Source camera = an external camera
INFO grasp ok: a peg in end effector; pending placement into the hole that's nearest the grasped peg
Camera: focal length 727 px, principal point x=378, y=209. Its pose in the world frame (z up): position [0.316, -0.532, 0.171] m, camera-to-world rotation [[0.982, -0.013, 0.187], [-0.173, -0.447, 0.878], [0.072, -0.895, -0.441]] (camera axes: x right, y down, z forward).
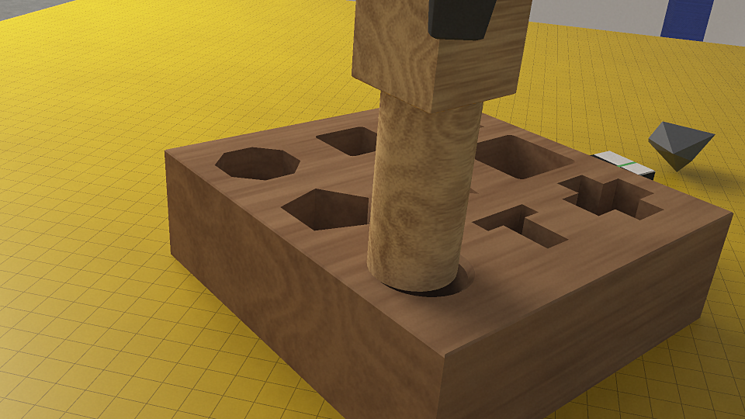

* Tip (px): x=412, y=265
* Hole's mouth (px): x=422, y=268
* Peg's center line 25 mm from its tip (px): x=420, y=196
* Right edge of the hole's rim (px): x=468, y=273
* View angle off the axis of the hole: 60°
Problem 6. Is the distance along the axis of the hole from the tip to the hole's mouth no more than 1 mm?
Yes
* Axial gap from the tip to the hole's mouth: 1 mm
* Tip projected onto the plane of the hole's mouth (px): x=411, y=267
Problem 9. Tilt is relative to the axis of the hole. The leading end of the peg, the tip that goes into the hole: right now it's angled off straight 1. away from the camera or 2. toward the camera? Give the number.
1
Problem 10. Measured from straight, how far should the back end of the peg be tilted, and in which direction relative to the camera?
2°, away from the camera
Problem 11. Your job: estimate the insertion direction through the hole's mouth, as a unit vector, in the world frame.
[0.00, 0.00, -1.00]
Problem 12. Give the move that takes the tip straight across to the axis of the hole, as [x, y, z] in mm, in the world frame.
[3.4, -0.7, 0.0]
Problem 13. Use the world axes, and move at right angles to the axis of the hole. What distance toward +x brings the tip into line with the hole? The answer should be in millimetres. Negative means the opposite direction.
3
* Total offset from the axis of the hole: 4 mm
